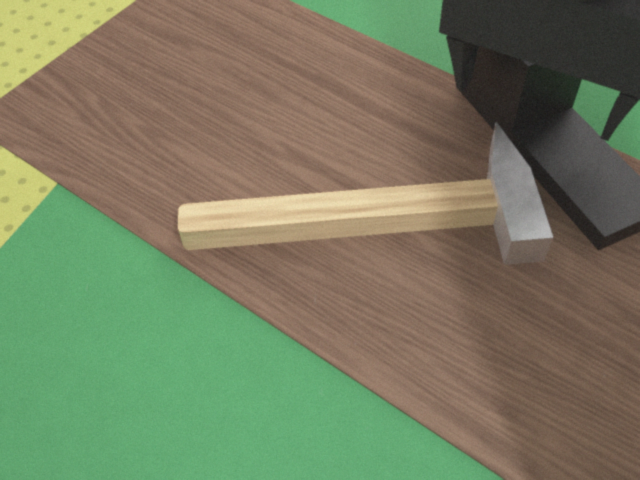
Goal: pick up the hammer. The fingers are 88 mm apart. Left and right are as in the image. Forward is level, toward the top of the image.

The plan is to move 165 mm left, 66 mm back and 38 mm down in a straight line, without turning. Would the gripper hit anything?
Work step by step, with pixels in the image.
Path of the gripper's tip: [533, 107] to [270, 232]
Height above the table: 36 mm to -2 mm
After 58 mm, a finger hits the hammer at [515, 180].
Answer: Yes
